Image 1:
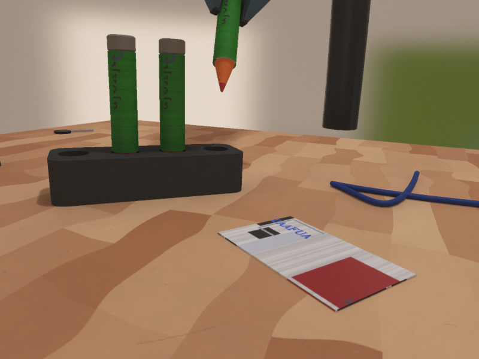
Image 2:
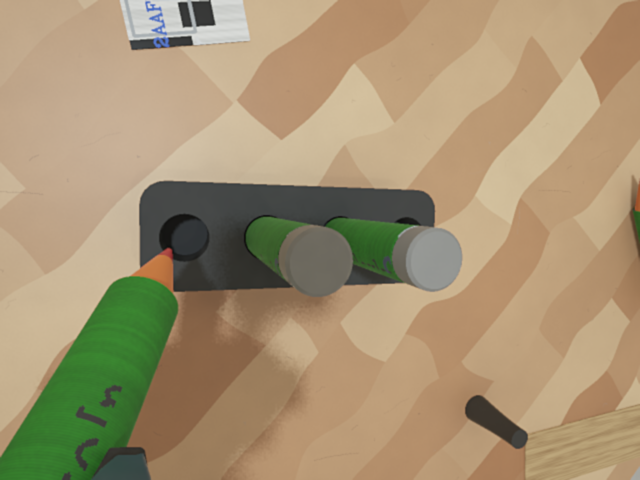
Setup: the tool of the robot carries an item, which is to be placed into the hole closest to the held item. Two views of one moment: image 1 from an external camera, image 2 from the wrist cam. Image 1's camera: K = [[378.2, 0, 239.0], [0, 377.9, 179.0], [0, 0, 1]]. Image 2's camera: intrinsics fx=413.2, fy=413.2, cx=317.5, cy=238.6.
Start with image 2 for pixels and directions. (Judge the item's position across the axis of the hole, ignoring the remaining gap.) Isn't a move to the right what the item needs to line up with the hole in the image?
Yes
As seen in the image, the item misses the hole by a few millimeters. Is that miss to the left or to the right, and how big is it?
To the left, 4.1 mm
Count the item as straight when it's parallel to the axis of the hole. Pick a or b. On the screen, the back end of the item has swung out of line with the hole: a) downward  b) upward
a
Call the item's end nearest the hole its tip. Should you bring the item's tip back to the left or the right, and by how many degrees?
The left, 14°
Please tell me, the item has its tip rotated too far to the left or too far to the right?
Too far to the right.
